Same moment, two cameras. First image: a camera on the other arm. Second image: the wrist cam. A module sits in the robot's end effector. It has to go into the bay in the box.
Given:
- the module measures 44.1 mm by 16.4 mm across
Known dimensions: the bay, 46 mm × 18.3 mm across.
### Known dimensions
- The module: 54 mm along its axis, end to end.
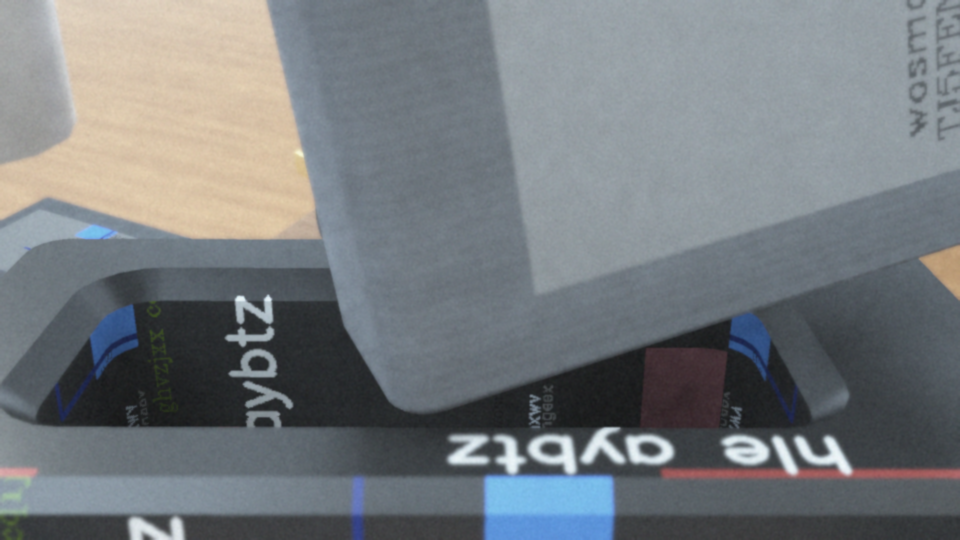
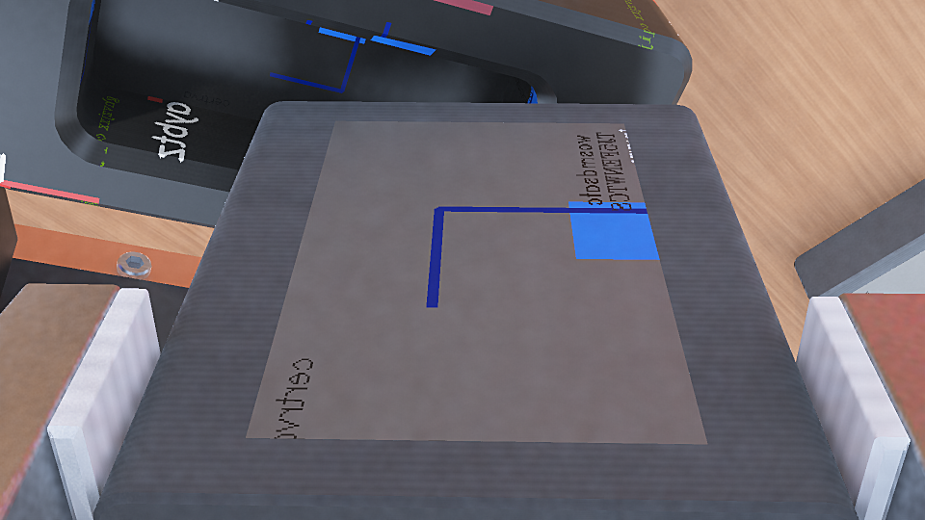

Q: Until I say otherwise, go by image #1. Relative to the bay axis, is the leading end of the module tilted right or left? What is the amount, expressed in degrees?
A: right, 10°
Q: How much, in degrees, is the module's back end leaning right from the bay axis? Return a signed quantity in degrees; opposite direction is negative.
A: -10
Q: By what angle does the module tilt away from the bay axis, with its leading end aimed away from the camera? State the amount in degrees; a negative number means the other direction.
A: -1
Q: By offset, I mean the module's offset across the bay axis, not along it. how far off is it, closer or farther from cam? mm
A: farther, 2.2 mm
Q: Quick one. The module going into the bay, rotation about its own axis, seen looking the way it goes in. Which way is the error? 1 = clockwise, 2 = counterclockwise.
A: 2
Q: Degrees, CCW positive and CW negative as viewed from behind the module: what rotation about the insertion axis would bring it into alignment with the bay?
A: -19°
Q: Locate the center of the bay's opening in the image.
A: (428, 336)
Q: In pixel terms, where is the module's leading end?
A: (702, 264)
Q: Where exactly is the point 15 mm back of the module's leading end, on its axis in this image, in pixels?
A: (678, 26)
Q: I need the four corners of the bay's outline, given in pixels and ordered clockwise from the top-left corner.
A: (112, 277), (753, 279), (831, 411), (11, 409)
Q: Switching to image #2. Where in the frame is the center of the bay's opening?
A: (314, 118)
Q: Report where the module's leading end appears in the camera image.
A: (478, 173)
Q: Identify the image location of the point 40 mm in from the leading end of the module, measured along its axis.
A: (475, 435)
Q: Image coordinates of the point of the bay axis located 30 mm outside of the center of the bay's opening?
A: (324, 304)
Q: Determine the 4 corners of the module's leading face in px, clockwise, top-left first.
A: (264, 103), (695, 107), (678, 239), (279, 234)
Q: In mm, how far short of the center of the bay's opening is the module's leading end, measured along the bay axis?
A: 4.8 mm
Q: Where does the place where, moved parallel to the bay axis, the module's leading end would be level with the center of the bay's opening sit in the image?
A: (472, 149)
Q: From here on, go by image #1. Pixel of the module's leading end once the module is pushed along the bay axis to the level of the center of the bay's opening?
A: (695, 332)
